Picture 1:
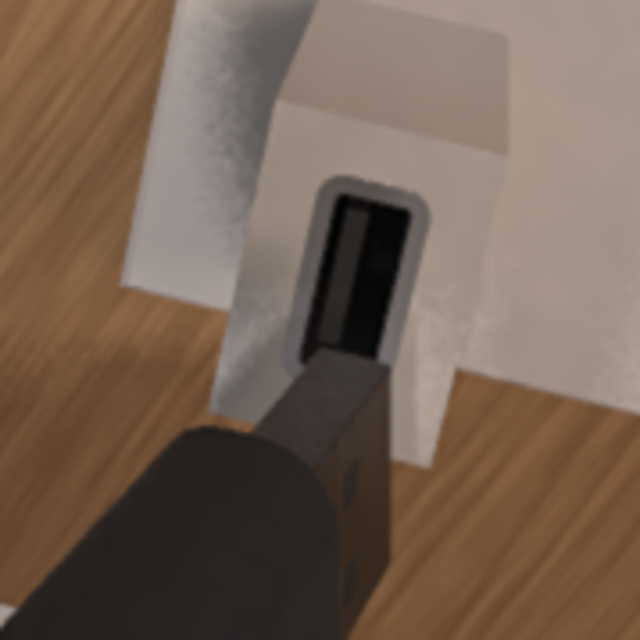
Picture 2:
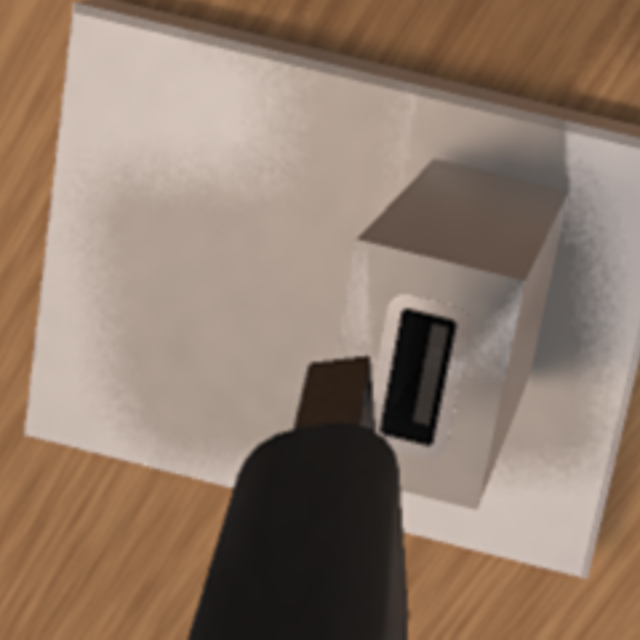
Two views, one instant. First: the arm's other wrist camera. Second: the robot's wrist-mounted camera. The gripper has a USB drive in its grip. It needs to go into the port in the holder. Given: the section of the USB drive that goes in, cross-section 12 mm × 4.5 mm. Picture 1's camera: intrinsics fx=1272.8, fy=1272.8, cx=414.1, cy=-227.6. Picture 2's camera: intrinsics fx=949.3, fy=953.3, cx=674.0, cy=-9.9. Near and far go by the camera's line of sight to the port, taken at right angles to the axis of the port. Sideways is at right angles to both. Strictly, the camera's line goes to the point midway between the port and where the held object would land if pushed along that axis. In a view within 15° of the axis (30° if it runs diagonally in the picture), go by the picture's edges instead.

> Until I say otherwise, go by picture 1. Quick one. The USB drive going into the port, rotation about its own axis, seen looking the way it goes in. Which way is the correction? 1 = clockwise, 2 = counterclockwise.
1
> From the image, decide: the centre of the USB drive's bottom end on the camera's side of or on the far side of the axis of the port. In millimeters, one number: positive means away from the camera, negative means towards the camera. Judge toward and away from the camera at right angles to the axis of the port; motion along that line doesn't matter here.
2.6
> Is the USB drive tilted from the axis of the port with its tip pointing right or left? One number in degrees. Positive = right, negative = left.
18
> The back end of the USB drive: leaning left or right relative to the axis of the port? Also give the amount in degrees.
Left, 18 degrees
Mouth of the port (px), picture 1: [354, 287]
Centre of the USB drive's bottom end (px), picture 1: [356, 454]
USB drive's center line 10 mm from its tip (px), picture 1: [272, 577]
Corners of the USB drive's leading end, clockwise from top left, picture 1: [319, 344], [393, 362], [392, 564], [319, 542]
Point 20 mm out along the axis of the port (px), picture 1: [307, 514]
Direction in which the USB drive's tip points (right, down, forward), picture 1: [0.37, -0.11, 0.92]
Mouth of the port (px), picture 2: [417, 377]
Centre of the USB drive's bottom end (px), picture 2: [345, 428]
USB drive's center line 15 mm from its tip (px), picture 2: [320, 585]
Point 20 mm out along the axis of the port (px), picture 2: [318, 543]
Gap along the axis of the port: 11.8 mm
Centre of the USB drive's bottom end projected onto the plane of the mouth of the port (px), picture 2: [400, 346]
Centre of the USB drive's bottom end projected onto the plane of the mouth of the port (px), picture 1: [377, 330]
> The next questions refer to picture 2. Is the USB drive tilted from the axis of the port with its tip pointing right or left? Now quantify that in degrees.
Left, 16 degrees
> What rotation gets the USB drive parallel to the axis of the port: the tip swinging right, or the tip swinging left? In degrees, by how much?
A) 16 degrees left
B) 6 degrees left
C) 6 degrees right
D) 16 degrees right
D
